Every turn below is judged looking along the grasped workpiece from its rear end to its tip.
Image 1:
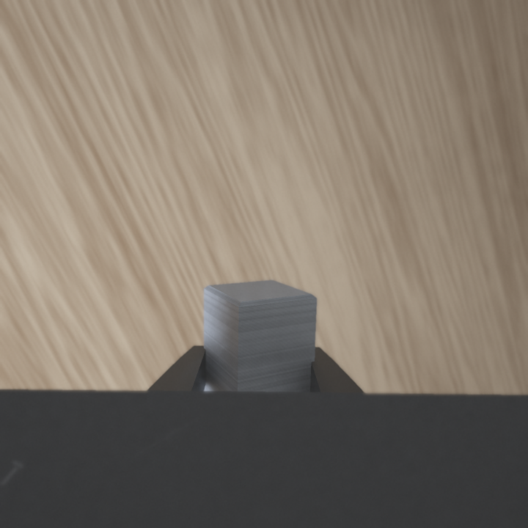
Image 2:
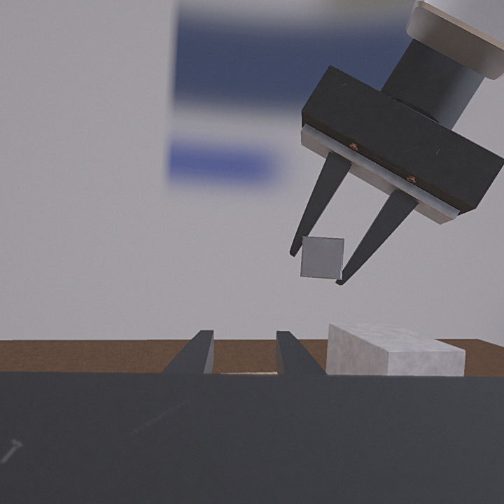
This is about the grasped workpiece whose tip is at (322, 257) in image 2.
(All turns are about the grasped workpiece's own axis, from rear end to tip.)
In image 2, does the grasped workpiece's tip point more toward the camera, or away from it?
toward
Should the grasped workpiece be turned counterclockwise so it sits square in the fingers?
yes
